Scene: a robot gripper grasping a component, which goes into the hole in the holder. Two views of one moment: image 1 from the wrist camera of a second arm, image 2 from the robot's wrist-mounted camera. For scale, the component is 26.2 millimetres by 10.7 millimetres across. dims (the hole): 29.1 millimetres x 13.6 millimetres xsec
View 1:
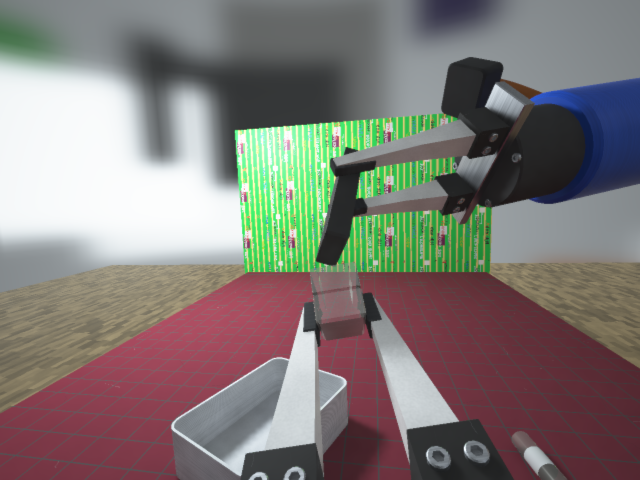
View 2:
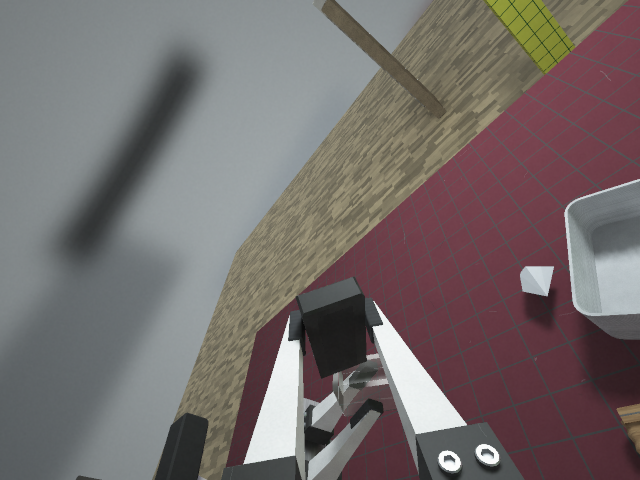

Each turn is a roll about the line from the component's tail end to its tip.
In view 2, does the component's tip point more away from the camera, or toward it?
Away
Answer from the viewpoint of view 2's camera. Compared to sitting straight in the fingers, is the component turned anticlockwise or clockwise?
Anticlockwise
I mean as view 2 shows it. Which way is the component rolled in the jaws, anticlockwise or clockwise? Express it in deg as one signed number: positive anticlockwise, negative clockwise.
11
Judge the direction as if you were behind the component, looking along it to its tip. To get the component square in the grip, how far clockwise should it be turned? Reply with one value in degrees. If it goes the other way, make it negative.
11
